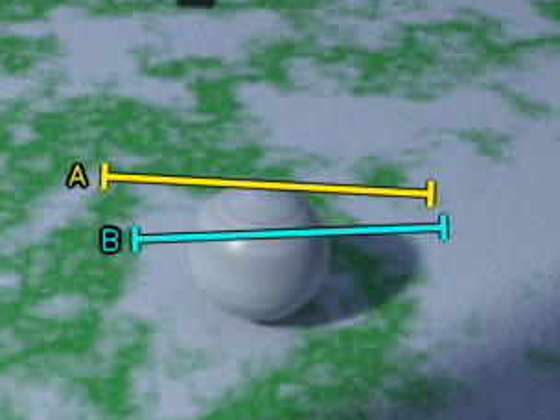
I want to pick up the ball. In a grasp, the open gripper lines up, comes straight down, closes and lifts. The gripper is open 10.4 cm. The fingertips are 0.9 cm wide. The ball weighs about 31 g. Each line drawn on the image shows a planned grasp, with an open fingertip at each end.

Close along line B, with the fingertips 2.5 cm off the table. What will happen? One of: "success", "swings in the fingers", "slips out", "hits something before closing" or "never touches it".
success
